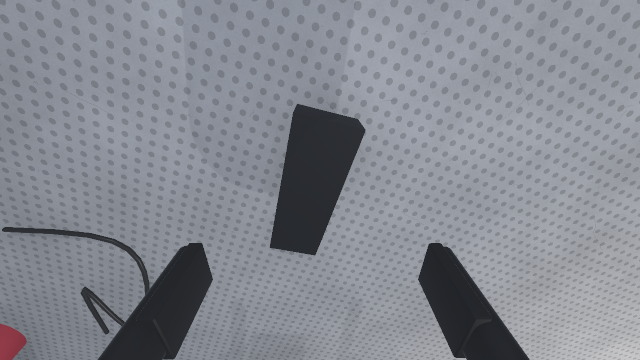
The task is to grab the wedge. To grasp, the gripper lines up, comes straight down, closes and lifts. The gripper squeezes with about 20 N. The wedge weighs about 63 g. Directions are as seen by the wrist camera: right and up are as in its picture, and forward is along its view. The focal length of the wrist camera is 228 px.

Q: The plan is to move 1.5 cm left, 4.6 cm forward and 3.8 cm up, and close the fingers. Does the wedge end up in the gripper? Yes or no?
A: Yes

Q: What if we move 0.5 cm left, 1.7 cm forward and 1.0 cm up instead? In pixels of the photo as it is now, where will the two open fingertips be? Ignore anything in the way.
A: (214, 232) and (399, 232)

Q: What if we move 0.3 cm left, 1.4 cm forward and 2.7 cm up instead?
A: (215, 201) and (404, 202)
